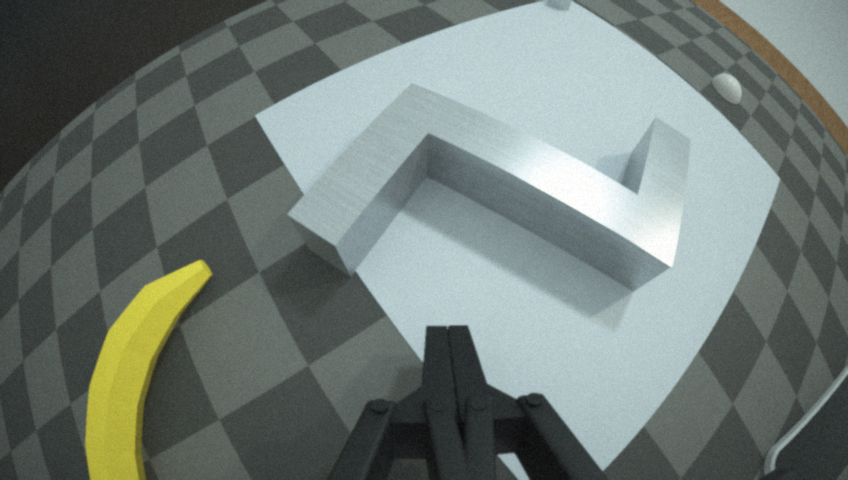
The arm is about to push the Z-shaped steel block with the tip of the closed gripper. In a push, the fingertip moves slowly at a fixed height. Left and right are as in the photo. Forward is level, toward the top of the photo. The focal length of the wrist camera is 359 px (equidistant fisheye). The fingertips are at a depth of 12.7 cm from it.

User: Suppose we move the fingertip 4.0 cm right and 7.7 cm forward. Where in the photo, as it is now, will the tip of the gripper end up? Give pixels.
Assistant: [527, 173]

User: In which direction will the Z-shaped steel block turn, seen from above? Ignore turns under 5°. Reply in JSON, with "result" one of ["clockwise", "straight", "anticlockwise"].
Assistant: {"result": "straight"}
